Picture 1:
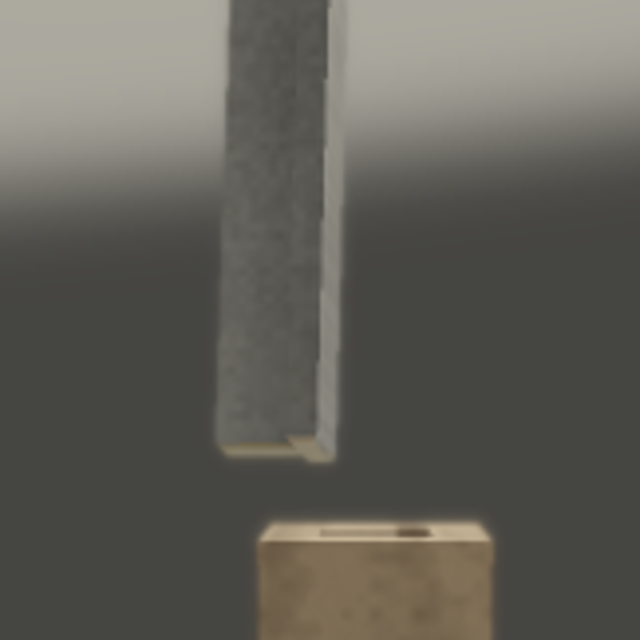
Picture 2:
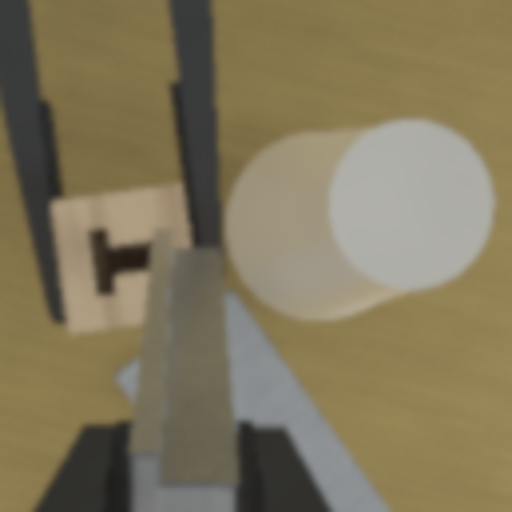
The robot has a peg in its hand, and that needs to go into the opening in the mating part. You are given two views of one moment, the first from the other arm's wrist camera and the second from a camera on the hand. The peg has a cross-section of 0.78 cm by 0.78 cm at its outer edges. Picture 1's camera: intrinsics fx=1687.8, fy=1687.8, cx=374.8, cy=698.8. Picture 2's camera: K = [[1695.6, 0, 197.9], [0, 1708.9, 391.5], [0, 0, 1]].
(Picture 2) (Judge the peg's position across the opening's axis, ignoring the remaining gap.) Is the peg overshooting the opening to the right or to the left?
right

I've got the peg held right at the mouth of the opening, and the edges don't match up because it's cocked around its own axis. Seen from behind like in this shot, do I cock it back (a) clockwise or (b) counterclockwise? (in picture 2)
b

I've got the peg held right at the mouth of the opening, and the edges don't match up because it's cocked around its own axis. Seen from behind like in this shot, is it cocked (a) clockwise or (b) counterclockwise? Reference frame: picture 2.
a

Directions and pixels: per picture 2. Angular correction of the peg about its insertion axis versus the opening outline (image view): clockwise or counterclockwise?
counterclockwise

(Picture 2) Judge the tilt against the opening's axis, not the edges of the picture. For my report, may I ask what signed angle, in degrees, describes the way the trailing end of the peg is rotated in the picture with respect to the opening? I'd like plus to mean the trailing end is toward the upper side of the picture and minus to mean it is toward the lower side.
-14°

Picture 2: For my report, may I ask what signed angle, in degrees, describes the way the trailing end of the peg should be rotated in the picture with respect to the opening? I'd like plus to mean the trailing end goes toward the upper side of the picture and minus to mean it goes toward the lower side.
+14°

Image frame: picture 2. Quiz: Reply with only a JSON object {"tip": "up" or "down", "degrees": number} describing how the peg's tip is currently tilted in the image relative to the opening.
{"tip": "up", "degrees": 14}
